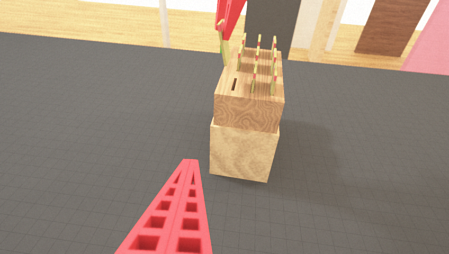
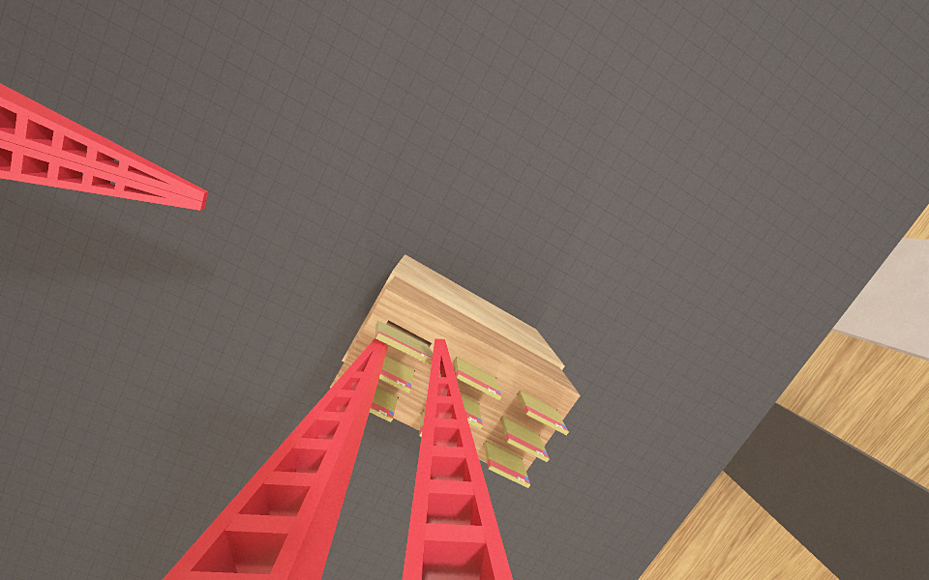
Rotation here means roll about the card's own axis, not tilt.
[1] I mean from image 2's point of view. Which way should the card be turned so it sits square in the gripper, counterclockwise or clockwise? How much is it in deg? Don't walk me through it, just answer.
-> 25 degrees counterclockwise

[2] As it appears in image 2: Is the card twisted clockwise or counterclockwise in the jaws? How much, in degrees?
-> 25 degrees clockwise

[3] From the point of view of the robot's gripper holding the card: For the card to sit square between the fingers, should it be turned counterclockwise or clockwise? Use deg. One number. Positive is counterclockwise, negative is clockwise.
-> 25
